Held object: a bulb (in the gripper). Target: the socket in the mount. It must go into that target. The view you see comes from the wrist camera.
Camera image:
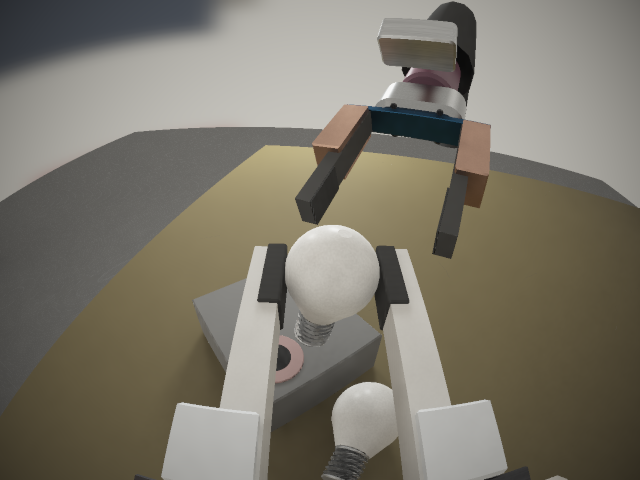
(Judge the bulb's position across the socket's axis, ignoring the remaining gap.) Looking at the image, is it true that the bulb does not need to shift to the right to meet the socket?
Yes
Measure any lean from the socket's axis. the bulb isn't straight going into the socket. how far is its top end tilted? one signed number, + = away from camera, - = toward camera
-2.2°
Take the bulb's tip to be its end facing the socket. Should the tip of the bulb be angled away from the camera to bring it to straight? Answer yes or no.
no
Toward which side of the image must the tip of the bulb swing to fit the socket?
Right
